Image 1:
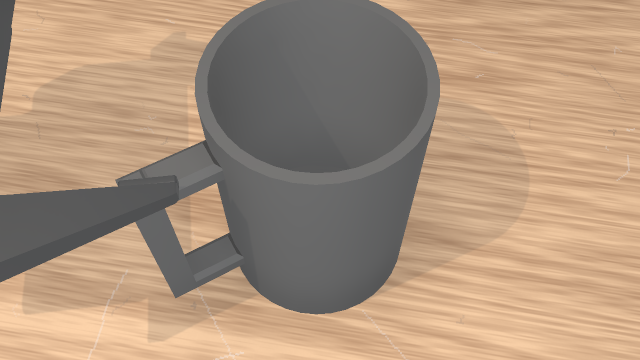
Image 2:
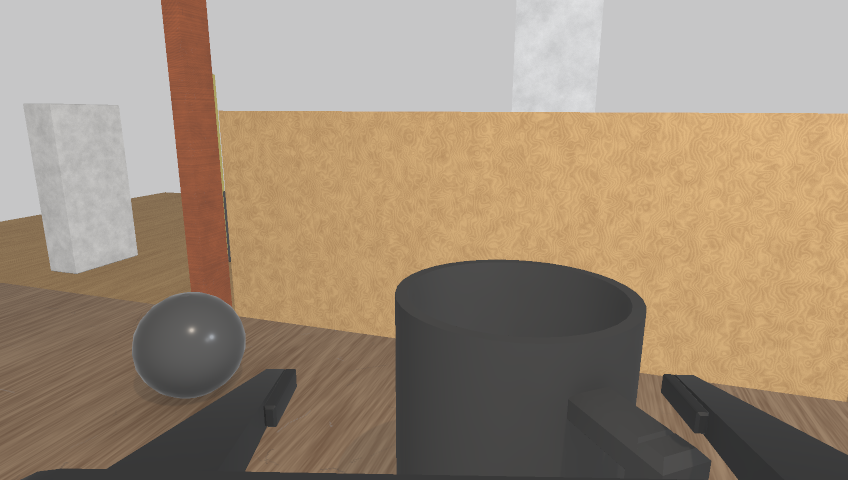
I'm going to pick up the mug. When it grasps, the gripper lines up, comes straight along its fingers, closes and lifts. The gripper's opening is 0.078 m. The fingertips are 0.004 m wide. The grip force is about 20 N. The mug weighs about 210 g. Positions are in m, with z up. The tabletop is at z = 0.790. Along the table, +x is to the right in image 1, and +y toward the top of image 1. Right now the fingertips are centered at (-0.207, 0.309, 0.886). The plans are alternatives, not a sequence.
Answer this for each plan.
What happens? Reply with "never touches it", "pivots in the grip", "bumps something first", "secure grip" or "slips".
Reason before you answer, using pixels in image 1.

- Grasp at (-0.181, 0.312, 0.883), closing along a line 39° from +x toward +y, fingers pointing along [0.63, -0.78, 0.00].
Open fingertips: (155, 132) and (362, 7)
Their height above the table: 0.093 m
Way in: clear.
The fingers overlap it by 0.016 m from their tips.
They meet a corner or a slope.
That's too steep for friction to hold.
Answer: slips

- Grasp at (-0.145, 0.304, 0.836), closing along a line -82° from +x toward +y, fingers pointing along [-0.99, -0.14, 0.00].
Open fingertips: (352, 83) and (392, 267)
Their height above the table: 0.046 m
Way in: clear.
The fingers overlap it by 0.015 m from their tips.
They meet a corner or a slope.
That's too steep for friction to hold.
Answer: slips
